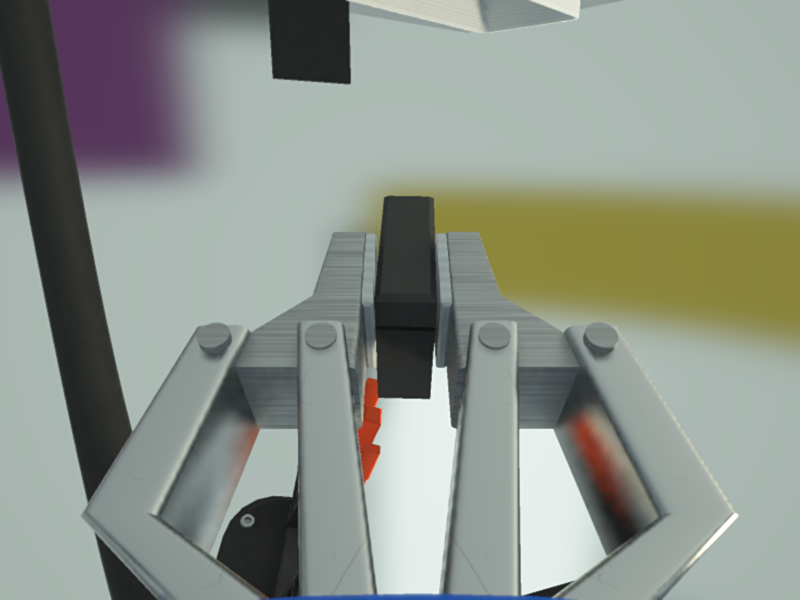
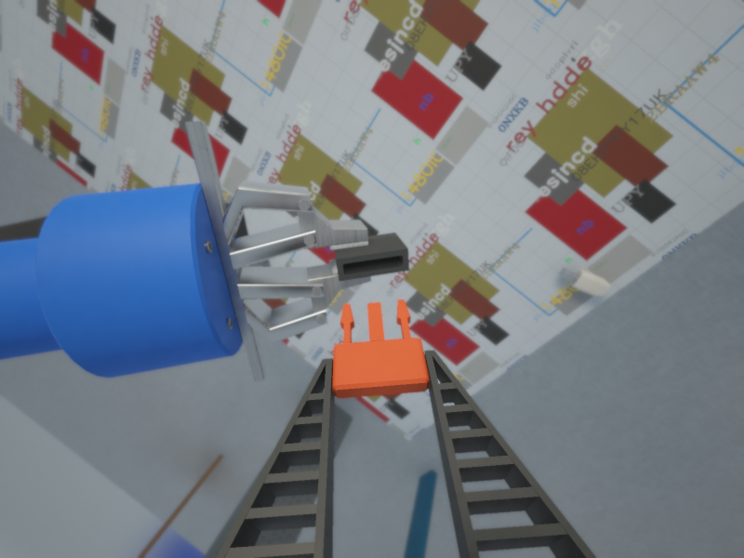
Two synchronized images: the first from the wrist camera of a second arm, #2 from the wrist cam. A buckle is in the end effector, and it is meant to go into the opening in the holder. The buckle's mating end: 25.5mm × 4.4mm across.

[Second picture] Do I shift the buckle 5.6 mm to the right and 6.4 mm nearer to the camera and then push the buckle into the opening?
No. Swing the buckle's rear end 11° to the right and 17° nearer to the camera, pivoting on its leading end. Then make that move, and push it straight in.
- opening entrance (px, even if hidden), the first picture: (406, 339)
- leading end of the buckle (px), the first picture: (373, 413)
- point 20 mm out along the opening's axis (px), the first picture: (405, 395)
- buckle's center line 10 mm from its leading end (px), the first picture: (361, 439)
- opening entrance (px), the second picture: (373, 265)
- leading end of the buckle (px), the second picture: (374, 305)
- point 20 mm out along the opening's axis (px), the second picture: (381, 284)
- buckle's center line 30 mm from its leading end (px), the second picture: (380, 376)
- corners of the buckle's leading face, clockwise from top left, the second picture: (343, 304), (404, 299), (404, 306), (344, 311)
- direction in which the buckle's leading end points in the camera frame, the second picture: [-0.05, -0.68, 0.73]
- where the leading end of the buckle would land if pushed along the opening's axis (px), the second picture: (366, 282)
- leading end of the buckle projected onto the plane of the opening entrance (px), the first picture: (370, 352)
